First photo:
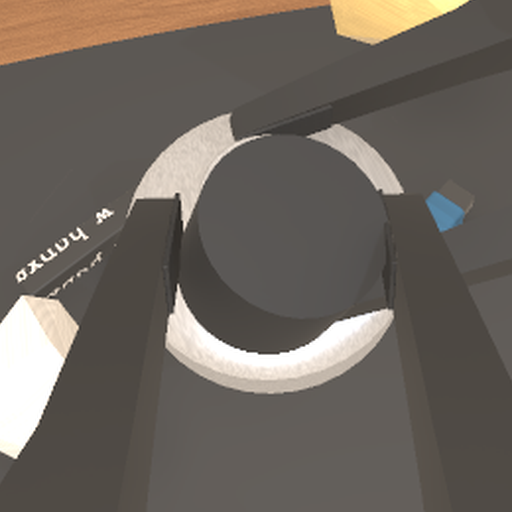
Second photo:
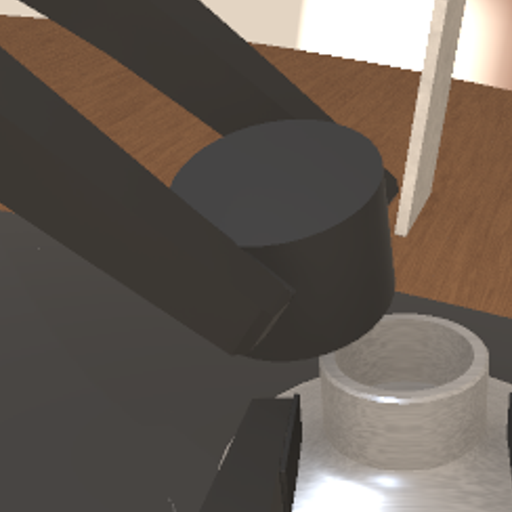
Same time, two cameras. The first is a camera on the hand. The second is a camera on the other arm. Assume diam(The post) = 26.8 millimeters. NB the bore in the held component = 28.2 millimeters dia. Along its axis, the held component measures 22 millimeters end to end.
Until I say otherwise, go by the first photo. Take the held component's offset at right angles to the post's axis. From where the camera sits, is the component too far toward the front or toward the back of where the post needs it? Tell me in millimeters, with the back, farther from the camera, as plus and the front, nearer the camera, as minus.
-18.3 mm
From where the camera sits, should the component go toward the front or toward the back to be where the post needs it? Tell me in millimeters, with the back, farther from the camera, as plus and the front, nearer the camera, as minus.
+18.3 mm
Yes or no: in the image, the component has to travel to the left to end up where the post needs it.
No
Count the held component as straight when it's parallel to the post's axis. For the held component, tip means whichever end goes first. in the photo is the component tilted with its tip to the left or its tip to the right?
left
